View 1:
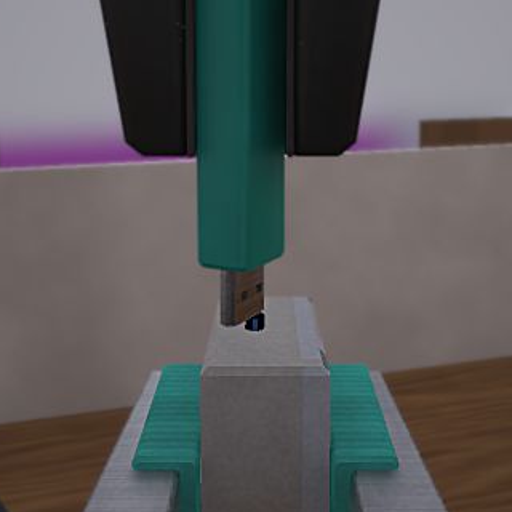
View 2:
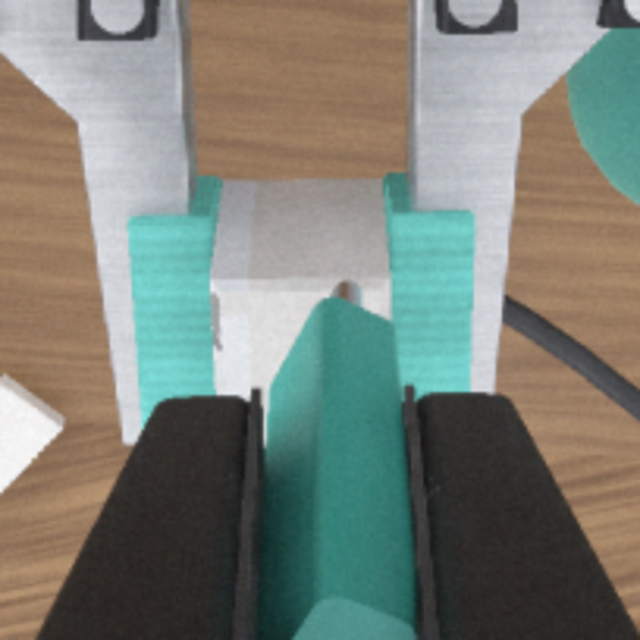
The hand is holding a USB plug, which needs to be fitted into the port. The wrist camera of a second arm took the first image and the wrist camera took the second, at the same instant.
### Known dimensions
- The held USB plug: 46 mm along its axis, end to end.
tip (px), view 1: [242, 317]
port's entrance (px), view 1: [255, 321]
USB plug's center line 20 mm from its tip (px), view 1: [242, 152]
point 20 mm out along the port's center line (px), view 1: [254, 188]
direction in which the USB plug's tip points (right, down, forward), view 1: [0.00, 1.00, 0.09]
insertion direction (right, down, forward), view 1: [0.00, 1.00, 0.09]
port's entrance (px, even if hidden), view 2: [320, 452]
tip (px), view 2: [331, 320]
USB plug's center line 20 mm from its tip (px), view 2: [332, 445]
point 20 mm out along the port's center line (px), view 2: [320, 580]
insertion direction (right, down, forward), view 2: [0.02, -0.53, 0.85]
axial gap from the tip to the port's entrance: 6.3 mm
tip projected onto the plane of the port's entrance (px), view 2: [331, 287]
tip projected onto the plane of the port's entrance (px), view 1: [242, 367]
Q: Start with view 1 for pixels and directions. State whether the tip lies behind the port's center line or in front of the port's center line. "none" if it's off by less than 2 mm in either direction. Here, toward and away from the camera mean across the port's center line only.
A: in front
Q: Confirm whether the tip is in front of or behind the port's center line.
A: in front
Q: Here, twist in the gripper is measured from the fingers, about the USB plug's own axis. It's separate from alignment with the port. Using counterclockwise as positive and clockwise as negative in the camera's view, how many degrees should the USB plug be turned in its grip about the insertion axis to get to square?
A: +28°
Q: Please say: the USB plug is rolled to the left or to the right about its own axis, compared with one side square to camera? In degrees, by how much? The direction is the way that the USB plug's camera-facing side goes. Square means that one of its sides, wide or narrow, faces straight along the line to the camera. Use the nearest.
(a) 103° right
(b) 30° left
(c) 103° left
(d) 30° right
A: b
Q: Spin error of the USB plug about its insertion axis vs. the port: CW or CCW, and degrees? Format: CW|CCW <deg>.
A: CW 28
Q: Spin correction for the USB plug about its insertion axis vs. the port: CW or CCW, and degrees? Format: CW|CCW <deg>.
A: CCW 28
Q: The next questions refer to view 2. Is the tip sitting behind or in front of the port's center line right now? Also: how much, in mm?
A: 17.0 mm in front
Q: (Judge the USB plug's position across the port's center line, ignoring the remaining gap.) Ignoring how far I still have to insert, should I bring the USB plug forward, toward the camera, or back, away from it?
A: I should bring it back.
